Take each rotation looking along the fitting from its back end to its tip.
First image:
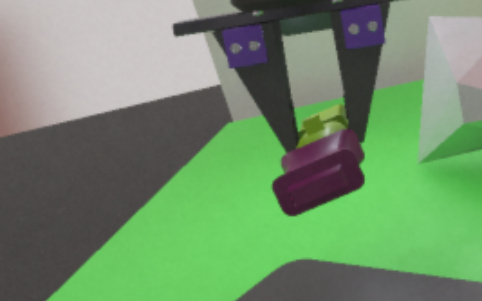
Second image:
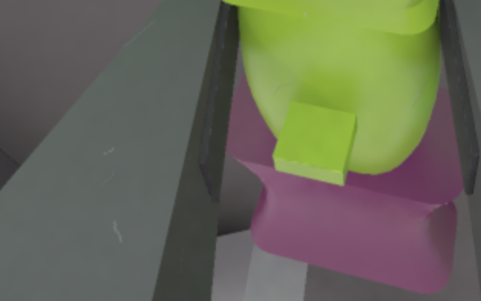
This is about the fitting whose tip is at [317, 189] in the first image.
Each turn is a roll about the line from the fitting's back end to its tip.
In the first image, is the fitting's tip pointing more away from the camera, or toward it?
toward
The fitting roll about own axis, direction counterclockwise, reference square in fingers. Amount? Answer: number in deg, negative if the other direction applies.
-15
